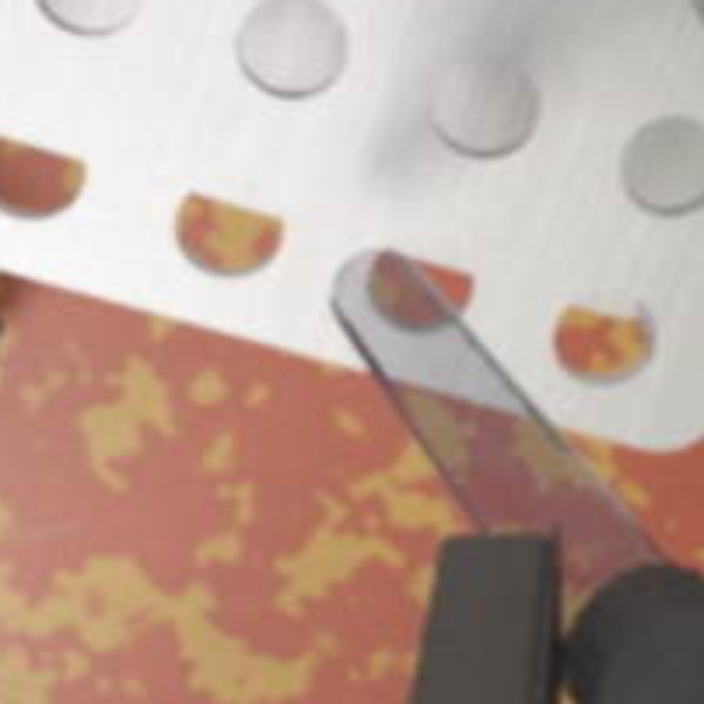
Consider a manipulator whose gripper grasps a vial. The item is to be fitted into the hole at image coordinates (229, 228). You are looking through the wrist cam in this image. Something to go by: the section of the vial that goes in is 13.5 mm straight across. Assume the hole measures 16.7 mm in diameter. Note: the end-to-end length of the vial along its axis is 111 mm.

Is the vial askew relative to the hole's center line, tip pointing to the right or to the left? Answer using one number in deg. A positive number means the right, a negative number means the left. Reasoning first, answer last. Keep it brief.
Tip at [375, 292]
50 mm back along its center line: [479, 429]
If it were straight, that would be at [363, 474]
The difference has a component of 107.7 px to the right
At about 8.64 px/mm, that's 107.7 / 8.64 = 12.5 mm
Its tail end leans asin(12.5 / 50) = 14° that way, so its tip points to the left
Answer: -14
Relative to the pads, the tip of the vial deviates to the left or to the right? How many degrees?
left, 23 deg
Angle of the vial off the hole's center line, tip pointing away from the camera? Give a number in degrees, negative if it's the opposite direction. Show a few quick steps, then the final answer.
Tip at [375, 292]
50 mm back along its center line: [479, 429]
If it were straight, that would be at [363, 474]
The difference has a component of 50.0 px nearer to the camera
At about 7.85 px/mm, that's 50.0 / 7.85 = 6.4 mm
Its tail end leans asin(6.4 / 50) = 7° that way, so its tip points further from the camera
Answer: 7
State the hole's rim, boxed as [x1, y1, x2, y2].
[173, 177, 285, 279]
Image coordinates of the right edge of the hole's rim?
[284, 235]
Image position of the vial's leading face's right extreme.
[416, 294]
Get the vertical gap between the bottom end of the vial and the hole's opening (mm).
25.7 mm
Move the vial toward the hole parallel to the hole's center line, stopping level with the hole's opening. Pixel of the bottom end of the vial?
[379, 221]
